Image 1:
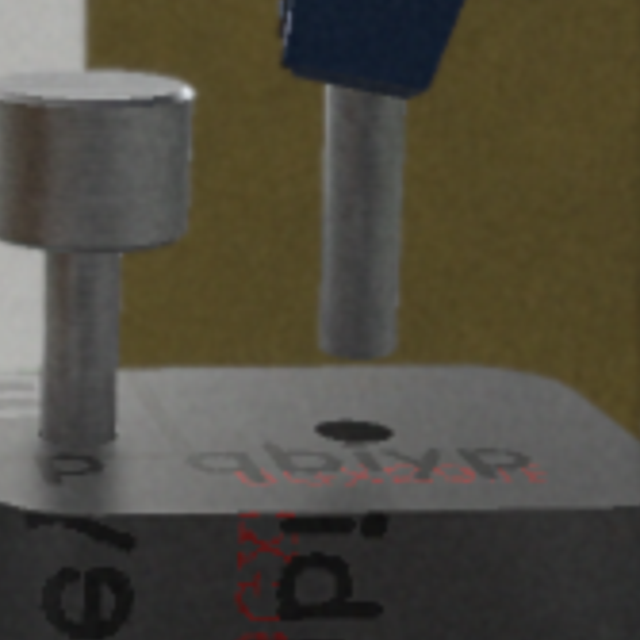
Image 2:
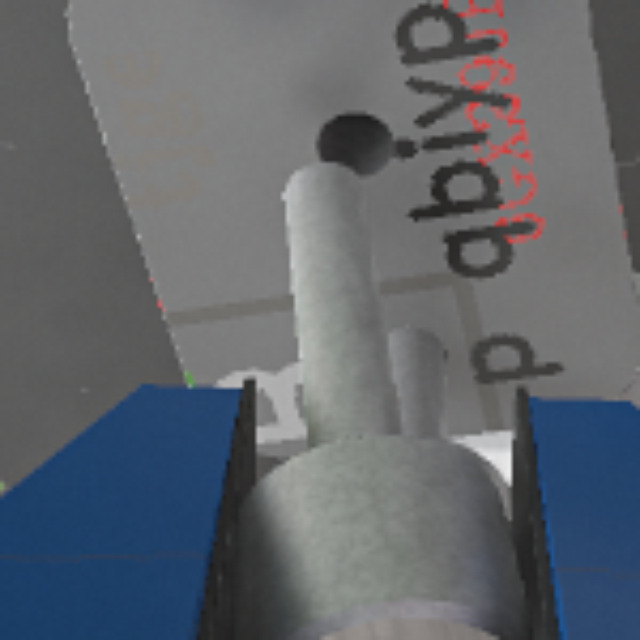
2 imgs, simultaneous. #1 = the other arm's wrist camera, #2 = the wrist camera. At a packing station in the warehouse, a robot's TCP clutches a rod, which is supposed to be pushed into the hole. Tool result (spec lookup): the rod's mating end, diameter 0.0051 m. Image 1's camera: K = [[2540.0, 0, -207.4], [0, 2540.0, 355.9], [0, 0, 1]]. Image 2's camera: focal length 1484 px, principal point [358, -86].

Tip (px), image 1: [357, 345]
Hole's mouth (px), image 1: [354, 431]
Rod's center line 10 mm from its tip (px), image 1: [362, 206]
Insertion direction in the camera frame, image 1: [0.00, 0.97, 0.26]
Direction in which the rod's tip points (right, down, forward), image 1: [0.05, 0.93, 0.38]
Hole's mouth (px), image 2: [355, 145]
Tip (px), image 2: [323, 193]
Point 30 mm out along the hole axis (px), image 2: [336, 490]
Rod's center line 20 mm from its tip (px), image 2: [354, 430]
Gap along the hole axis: 5.5 mm
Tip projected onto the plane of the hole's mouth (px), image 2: [327, 144]
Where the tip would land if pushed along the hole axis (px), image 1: [352, 423]

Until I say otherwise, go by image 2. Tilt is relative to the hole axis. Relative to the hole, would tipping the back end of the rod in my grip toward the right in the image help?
No

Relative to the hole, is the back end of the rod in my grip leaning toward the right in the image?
Yes

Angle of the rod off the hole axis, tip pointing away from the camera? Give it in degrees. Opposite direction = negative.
-1

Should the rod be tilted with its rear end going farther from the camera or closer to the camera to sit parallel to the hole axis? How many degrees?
1° closer

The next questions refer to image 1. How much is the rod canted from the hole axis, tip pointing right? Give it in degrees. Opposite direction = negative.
1
